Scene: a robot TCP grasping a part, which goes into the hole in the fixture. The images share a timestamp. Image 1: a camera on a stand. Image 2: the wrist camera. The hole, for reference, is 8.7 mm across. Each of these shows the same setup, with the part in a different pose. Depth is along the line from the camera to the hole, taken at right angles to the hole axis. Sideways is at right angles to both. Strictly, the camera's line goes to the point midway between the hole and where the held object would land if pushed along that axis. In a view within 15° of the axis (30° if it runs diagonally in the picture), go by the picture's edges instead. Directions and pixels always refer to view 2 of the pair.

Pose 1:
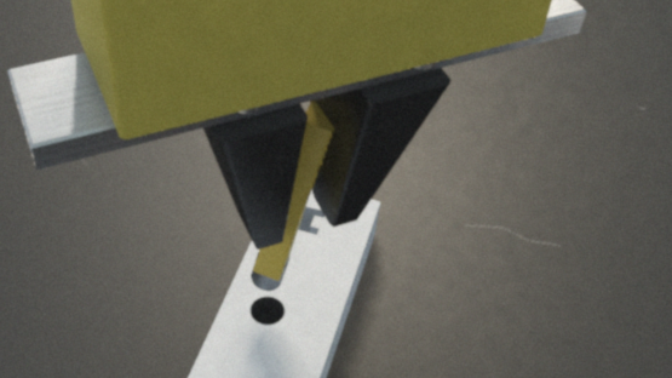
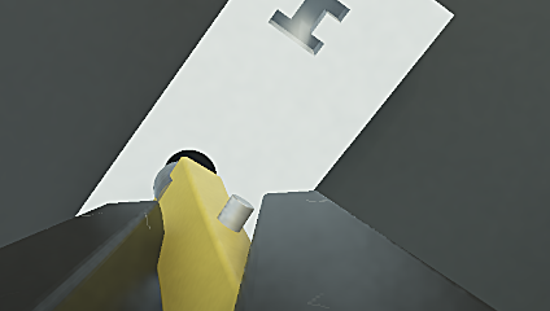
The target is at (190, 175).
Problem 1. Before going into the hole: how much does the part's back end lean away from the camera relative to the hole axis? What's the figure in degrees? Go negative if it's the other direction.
-10.4
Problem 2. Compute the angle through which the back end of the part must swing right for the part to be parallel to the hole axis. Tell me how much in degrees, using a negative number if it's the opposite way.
-12.1

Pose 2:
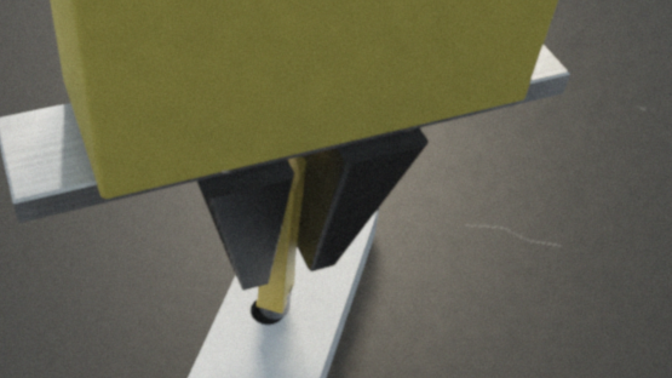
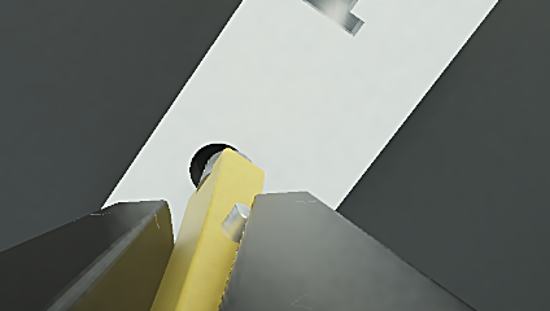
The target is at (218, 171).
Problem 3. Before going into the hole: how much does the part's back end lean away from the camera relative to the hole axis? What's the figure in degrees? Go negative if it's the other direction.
0.8
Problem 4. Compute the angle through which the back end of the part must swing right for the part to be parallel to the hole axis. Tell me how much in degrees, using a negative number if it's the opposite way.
-1.4

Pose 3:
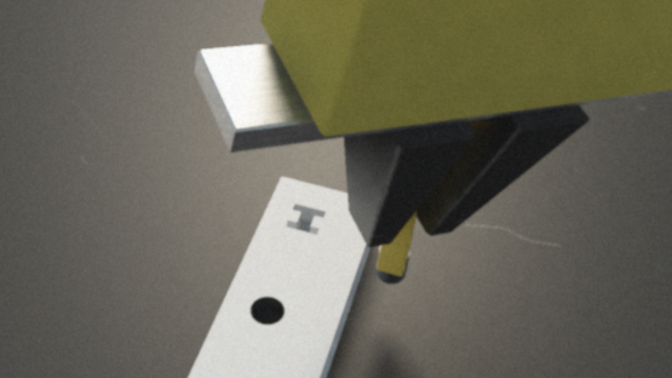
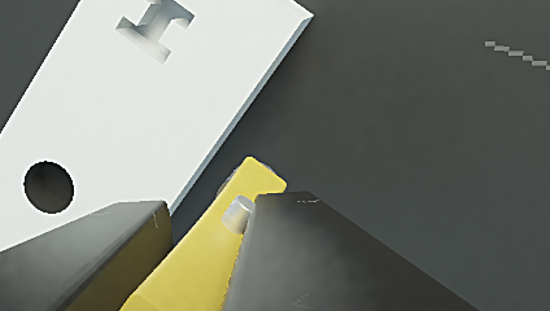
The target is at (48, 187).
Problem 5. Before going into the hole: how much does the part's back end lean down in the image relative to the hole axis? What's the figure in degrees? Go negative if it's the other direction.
-2.0
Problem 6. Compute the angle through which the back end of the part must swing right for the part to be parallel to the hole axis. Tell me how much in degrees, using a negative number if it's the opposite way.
-1.3

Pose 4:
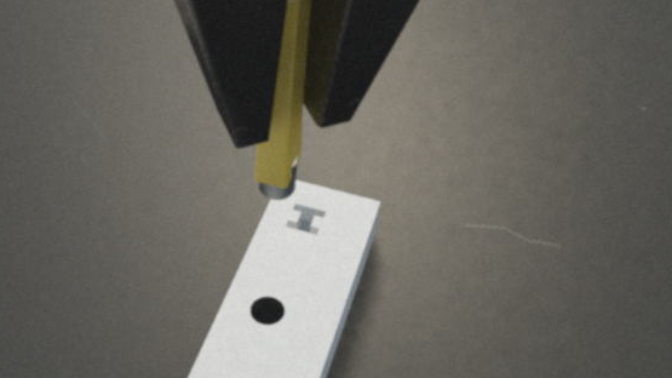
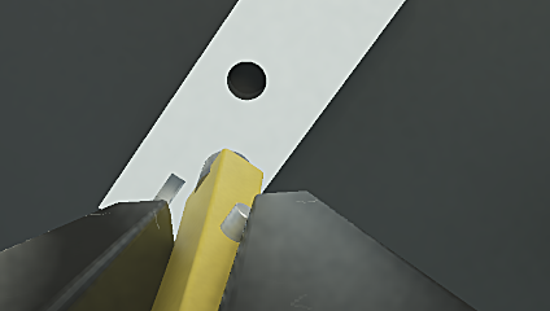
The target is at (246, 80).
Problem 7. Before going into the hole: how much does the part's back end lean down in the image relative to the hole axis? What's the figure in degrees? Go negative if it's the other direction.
-0.1
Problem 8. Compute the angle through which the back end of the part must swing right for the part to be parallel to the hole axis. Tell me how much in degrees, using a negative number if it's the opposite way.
-0.7
